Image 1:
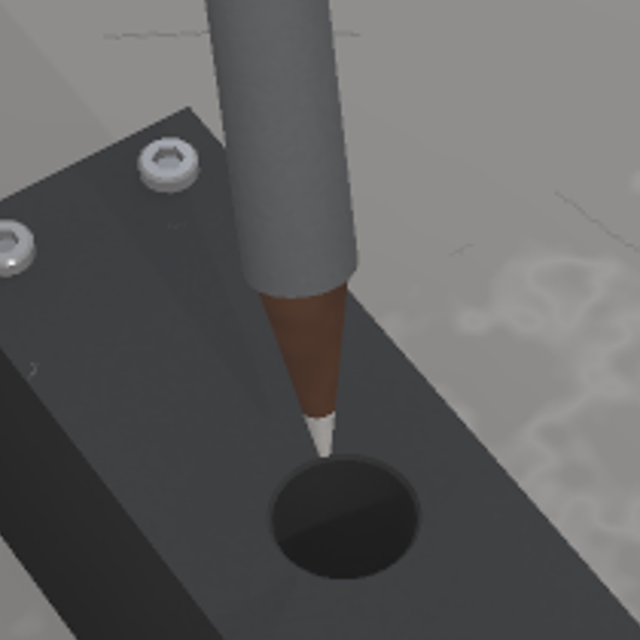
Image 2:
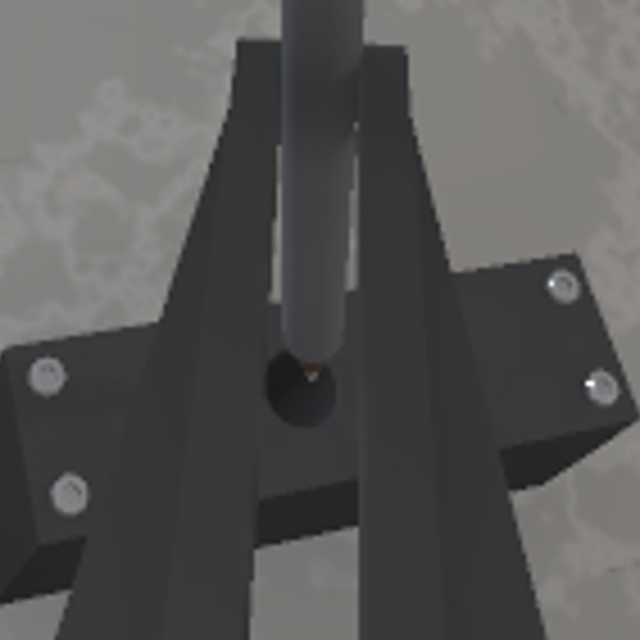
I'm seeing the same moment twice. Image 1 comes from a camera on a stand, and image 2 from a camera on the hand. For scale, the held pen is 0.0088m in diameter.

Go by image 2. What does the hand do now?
Swing the held pen's back end 17.9° right, pivoting on its leading end. Move the held pen 1.1 mm up in the image. Then guide it straight in.
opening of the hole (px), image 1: [344, 516]
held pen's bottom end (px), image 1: [324, 454]
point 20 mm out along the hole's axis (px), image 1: [339, 365]
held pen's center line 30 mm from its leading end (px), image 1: [283, 126]
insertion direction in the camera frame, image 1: [0.02, 0.59, 0.80]
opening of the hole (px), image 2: [301, 387]
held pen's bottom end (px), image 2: [311, 377]
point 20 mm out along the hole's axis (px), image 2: [344, 342]
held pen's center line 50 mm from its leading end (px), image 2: [315, 237]
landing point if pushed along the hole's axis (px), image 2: [295, 394]
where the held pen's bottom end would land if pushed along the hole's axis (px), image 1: [326, 510]
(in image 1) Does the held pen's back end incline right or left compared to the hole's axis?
left
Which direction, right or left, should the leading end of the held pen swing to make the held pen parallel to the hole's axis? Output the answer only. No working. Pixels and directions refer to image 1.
left
